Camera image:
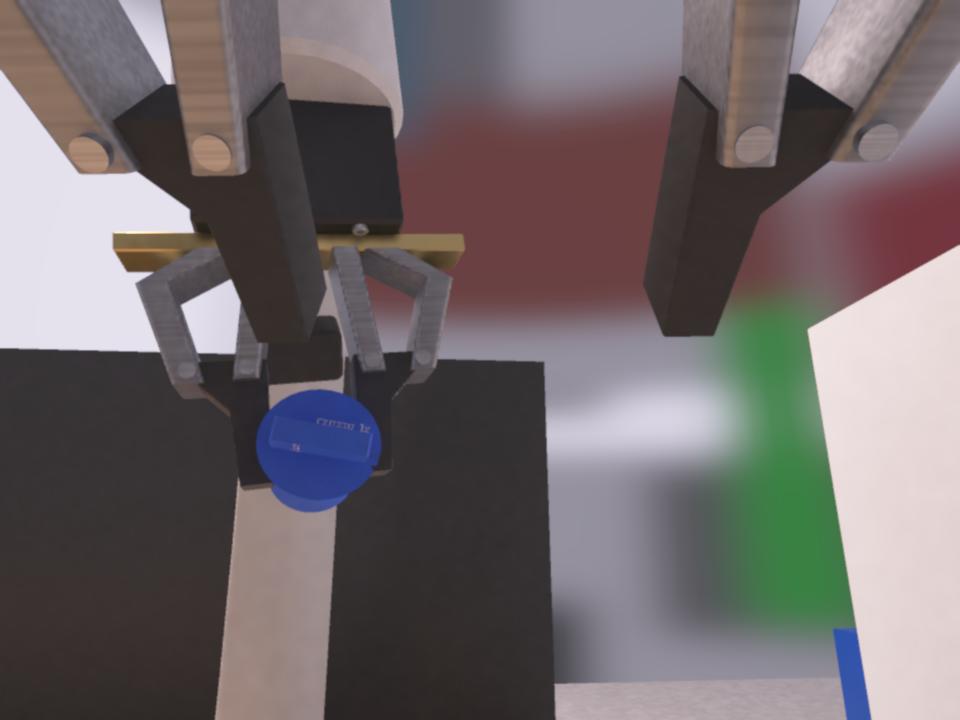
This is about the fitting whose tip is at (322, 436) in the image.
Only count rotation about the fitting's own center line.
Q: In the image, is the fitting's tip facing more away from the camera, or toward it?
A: toward
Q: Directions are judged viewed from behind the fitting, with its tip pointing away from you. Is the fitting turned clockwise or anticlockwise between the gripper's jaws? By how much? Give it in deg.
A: 16° anticlockwise
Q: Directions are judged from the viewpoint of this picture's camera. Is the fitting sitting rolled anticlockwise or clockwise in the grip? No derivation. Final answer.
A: clockwise
